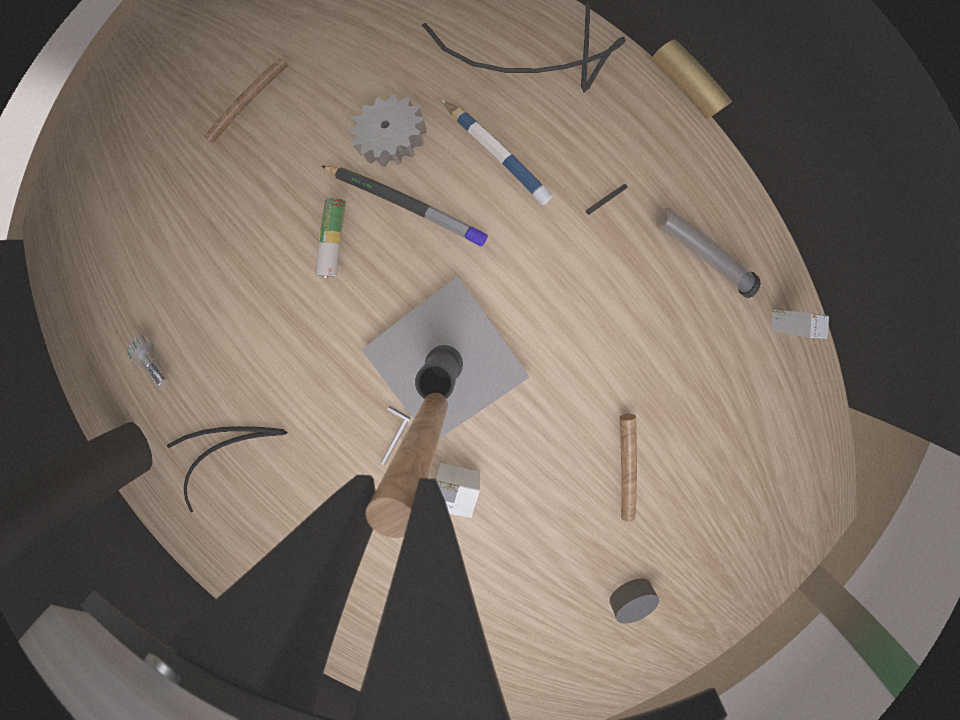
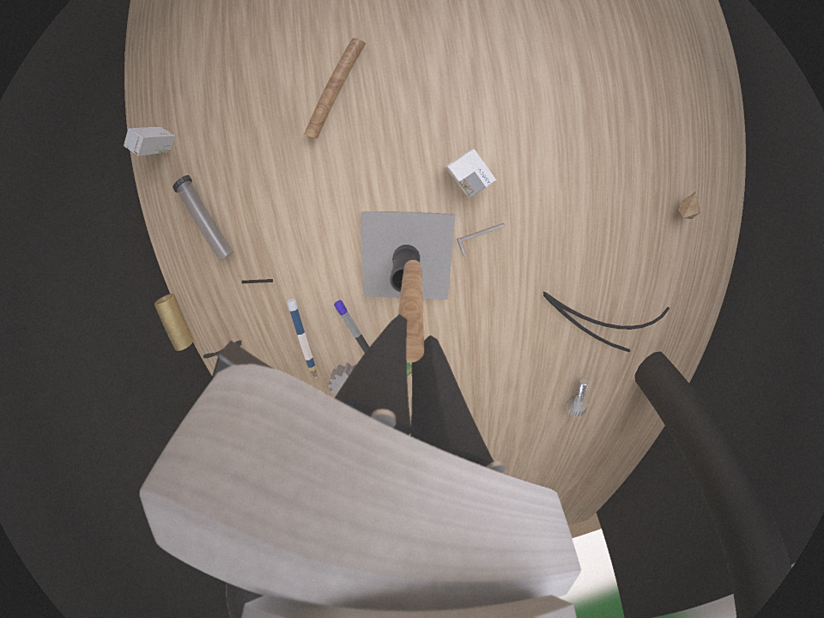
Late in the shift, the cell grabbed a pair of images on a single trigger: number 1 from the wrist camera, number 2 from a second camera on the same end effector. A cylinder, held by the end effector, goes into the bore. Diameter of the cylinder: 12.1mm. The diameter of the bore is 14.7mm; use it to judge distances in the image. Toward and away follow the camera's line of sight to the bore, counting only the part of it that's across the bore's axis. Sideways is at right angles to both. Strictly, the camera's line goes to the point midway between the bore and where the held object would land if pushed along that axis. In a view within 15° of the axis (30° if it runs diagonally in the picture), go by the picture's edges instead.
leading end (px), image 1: (435, 404)
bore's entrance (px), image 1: (434, 383)
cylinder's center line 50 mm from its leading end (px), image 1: (417, 449)
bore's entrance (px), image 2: (403, 280)
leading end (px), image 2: (412, 268)
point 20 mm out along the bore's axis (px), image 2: (402, 292)
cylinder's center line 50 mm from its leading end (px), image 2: (411, 303)
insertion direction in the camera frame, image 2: [0.03, -0.49, 0.87]
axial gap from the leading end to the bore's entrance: 0.02 cm
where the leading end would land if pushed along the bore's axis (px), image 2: (412, 268)
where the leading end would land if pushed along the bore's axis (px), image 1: (435, 404)
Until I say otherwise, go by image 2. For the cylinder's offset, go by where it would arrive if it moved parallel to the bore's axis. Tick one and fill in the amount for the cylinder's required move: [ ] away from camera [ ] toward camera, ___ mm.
Away from camera, 9.2 mm
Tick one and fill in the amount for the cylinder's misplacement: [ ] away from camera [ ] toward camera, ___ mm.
Toward camera, 9.2 mm
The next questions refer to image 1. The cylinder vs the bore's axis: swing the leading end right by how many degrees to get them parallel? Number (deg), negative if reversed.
0
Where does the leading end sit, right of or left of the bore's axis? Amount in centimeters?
right, 0.46 cm
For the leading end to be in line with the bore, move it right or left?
left
